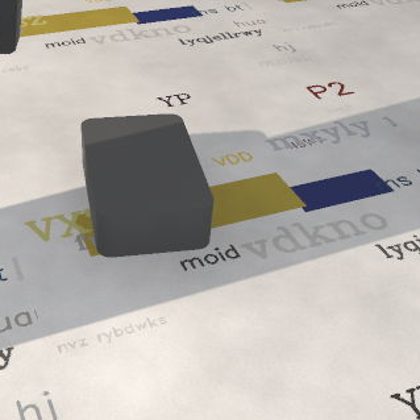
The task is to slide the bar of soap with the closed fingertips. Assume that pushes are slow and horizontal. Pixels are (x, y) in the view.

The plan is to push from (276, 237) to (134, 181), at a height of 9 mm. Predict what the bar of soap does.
It slides, and turns clockwise by about 10° (seen from above).
